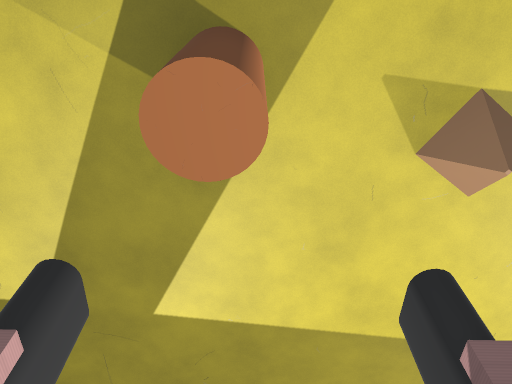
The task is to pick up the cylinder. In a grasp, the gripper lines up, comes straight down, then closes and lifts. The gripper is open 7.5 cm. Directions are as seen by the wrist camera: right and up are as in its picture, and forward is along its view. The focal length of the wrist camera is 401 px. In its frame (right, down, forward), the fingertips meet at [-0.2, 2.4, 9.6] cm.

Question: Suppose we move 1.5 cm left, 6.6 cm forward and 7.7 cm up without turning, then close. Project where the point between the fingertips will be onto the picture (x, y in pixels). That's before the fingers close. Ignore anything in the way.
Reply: [213, 62]

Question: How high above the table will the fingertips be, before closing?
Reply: 7.0 cm

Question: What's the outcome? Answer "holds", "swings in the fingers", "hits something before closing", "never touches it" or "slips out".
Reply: holds

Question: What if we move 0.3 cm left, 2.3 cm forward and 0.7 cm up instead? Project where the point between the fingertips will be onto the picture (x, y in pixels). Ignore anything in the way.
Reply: [236, 249]

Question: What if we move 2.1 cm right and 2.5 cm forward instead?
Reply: [316, 273]
